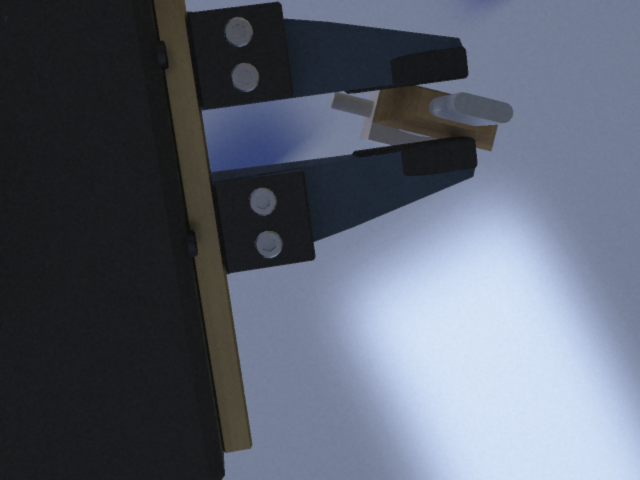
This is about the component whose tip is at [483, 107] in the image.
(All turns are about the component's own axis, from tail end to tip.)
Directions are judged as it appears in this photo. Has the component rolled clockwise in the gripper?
yes
